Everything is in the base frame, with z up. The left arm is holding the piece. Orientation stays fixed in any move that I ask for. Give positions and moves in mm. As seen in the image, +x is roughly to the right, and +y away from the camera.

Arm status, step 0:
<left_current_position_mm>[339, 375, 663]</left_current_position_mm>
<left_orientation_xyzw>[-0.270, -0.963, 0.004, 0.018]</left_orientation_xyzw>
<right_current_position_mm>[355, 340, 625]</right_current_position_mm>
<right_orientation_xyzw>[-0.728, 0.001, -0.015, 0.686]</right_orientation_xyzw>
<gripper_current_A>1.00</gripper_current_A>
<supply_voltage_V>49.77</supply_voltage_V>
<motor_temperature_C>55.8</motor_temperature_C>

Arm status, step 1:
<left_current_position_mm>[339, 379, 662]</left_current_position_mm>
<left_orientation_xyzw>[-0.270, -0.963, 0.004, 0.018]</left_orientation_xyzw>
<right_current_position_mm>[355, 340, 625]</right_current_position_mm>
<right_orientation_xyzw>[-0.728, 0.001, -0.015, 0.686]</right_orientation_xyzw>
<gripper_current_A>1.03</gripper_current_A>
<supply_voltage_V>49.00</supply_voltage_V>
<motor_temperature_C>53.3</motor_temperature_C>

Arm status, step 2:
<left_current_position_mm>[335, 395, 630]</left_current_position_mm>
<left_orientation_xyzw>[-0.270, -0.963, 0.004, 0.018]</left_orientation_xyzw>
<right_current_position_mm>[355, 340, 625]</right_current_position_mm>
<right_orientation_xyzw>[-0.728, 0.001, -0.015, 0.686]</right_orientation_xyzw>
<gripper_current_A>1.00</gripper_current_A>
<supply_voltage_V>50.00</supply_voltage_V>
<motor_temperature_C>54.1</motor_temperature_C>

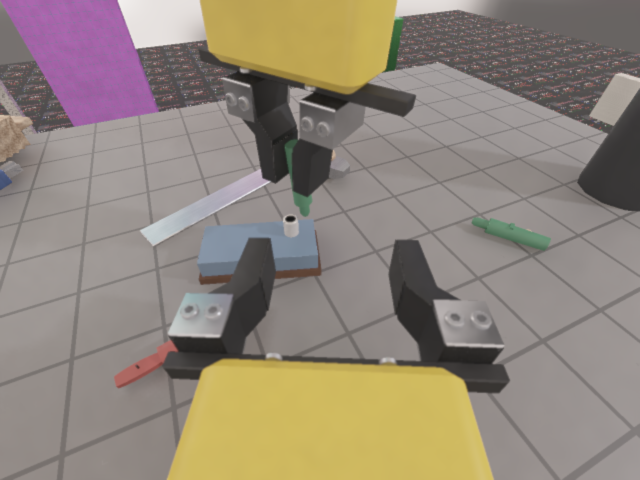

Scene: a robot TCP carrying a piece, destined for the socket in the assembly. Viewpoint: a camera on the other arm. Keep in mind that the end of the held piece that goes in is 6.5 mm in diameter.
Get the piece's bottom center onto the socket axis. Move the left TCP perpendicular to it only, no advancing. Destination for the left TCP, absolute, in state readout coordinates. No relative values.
[326, 392, 630]
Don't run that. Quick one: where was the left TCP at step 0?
[339, 375, 663]
